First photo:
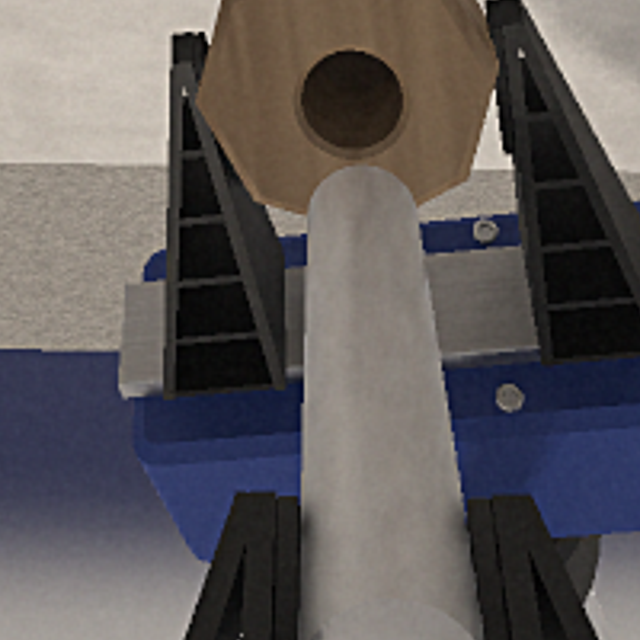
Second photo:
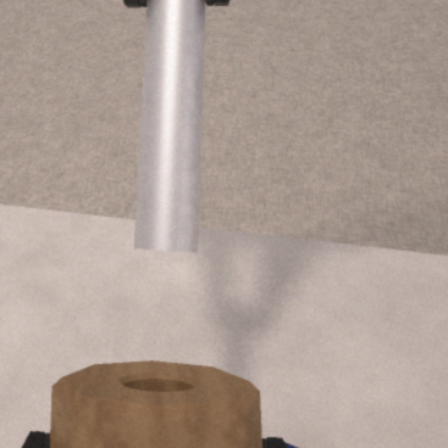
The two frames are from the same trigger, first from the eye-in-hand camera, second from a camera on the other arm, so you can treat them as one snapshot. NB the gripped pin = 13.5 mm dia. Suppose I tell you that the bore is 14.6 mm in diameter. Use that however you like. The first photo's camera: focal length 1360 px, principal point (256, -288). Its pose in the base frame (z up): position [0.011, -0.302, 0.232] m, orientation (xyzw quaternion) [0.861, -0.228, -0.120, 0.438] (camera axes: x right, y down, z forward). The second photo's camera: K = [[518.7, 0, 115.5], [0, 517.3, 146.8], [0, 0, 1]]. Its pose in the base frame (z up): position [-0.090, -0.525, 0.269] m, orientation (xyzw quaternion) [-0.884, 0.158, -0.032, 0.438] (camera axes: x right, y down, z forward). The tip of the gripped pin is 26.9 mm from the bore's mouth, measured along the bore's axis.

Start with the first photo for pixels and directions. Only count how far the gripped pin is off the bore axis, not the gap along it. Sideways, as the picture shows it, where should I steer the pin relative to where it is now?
Further left

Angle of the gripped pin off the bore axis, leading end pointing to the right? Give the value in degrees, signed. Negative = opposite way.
-3

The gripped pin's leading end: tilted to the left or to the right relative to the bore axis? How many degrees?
Left, 3°

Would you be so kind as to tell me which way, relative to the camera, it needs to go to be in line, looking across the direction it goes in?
Toward the camera

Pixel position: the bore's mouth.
(351, 102)

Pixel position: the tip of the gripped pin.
(362, 218)

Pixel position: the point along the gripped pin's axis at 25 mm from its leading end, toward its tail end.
(369, 325)

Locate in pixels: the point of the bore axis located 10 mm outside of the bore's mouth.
(349, 129)

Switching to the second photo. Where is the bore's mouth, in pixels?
(158, 381)

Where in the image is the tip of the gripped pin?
(165, 250)

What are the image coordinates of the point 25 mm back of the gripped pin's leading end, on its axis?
(170, 134)

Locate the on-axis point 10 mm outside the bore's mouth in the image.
(158, 331)

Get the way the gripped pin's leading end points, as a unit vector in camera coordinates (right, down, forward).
[-0.06, 0.98, -0.19]

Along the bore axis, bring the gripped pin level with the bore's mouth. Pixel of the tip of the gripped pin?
(167, 387)

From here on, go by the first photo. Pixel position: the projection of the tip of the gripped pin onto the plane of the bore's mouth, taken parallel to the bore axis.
(366, 134)

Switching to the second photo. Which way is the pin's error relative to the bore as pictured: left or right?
Right

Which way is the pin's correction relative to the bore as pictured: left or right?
Left

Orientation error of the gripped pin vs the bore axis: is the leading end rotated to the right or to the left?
Left

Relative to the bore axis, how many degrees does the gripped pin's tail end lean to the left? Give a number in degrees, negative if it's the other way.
-3
